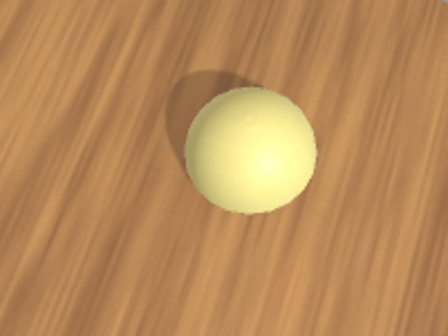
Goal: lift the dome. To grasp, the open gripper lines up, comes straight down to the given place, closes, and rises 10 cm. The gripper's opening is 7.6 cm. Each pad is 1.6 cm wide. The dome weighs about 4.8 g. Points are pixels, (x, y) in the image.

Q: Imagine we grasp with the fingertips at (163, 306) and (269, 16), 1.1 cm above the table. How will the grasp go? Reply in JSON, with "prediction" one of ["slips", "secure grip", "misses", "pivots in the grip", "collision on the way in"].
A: {"prediction": "slips"}
